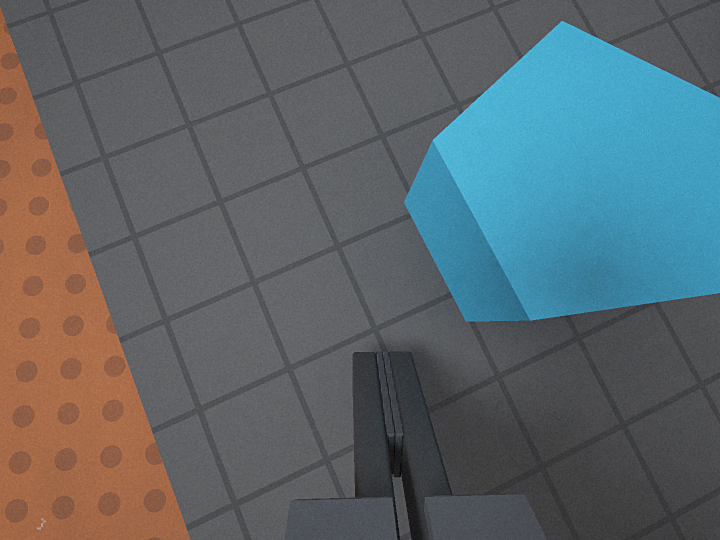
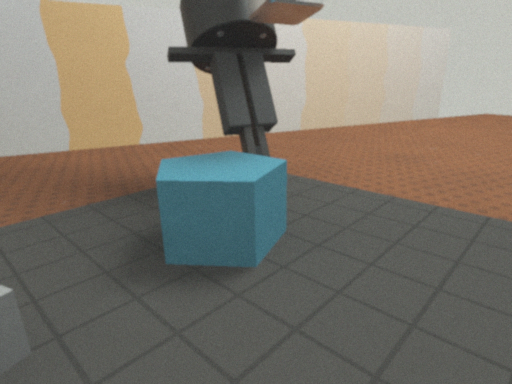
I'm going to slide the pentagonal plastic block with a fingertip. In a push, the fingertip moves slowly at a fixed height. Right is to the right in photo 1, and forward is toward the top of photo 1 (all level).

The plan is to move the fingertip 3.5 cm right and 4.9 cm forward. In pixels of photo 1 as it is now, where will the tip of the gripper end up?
(489, 210)

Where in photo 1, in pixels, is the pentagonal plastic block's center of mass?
(547, 201)

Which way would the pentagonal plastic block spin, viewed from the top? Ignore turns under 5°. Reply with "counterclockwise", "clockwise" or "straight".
clockwise

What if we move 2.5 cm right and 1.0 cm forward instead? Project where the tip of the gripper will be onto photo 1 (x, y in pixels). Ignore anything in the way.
(463, 334)
